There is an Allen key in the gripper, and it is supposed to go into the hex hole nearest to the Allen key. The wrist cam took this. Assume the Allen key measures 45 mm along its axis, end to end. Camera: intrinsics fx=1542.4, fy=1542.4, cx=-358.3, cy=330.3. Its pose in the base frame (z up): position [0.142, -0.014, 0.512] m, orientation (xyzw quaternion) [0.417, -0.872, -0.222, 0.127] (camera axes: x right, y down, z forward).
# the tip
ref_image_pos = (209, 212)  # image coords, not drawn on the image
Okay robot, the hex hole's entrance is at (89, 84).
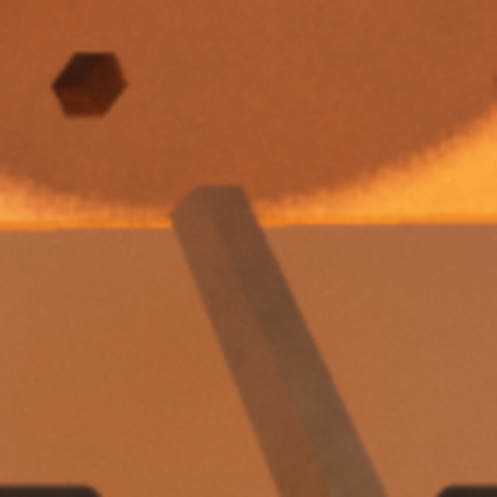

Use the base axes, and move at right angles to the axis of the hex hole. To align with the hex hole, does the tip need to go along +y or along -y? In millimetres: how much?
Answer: 0.9 mm +y
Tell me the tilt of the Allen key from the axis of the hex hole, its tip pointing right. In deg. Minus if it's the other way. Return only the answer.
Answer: 3.7
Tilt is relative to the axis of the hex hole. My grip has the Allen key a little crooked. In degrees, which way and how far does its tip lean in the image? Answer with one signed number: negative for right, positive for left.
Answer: -3.7°
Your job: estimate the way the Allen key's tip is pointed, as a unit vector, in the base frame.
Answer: [0.10, -0.16, -0.98]
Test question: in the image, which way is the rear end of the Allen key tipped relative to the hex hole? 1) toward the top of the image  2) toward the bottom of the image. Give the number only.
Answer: 2
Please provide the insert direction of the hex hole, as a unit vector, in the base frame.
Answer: [0.00, 0.00, -1.00]
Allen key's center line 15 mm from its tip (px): (269, 351)
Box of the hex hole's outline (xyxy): [52, 51, 127, 117]
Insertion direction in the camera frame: [-0.04, -0.49, 0.87]
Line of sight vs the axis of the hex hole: 27.2 degrees
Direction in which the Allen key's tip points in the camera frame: [0.03, -0.64, 0.76]
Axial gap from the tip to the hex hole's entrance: 24.9 mm
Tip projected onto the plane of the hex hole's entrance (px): (105, 87)
